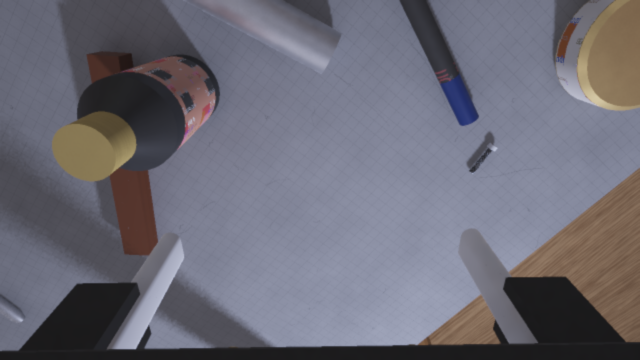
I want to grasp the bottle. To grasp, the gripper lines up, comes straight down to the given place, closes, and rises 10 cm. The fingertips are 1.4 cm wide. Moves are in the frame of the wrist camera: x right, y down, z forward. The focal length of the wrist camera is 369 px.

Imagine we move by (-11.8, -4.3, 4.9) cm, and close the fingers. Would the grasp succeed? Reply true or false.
true

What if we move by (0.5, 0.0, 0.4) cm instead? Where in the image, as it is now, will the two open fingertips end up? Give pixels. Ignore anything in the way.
(199, 243) and (466, 240)

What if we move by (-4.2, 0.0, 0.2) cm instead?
(75, 244) and (345, 240)

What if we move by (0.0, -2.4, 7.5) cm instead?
(231, 180) and (409, 178)

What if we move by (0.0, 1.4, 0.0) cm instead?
(183, 284) and (458, 280)
